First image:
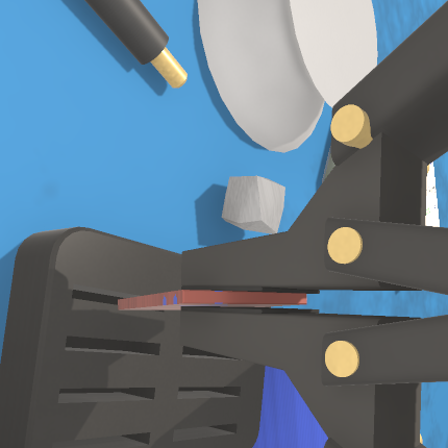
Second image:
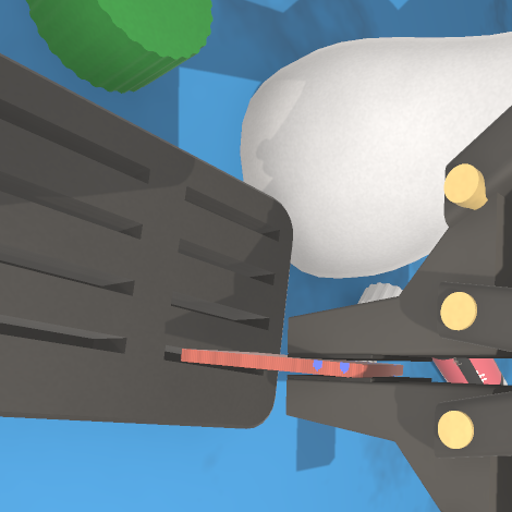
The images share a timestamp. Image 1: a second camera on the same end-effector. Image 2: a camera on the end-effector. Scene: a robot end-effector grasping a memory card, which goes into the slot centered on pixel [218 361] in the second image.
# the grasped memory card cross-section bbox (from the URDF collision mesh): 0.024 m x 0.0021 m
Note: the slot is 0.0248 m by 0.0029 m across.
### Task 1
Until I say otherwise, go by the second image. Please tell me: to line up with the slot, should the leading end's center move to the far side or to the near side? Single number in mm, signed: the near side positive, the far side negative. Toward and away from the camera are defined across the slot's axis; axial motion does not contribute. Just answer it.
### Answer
-6.0

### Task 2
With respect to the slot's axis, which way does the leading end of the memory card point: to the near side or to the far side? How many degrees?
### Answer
19 degrees to the near side

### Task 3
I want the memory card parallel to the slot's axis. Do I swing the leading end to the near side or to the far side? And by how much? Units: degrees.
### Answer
19 degrees to the far side

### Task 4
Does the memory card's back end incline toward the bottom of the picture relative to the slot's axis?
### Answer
Yes

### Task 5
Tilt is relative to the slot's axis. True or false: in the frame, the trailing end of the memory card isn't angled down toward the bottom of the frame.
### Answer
False

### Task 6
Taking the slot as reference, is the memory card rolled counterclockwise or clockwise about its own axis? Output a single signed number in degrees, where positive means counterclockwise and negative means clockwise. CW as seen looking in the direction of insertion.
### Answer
7

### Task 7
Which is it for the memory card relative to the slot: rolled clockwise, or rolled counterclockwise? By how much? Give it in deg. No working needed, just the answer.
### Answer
7 degrees counterclockwise
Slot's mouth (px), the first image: (122, 299)
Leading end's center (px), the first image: (171, 305)
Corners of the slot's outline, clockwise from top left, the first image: (73, 284), (165, 300), (164, 312), (71, 298)
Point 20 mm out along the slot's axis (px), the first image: (186, 301)
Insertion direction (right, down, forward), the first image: [-0.78, -0.02, 0.62]
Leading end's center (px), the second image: (222, 356)
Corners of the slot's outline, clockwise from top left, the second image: (165, 344), (264, 363), (263, 375), (163, 360)
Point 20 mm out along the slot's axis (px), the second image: (285, 363)
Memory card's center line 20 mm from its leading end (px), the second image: (320, 365)
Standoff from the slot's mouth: 9.4 mm
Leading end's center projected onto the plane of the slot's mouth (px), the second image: (193, 356)
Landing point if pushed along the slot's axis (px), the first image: (144, 303)

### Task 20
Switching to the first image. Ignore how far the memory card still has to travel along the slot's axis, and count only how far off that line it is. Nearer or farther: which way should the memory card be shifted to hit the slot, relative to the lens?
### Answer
Nearer

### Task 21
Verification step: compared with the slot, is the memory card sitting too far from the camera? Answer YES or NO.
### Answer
YES
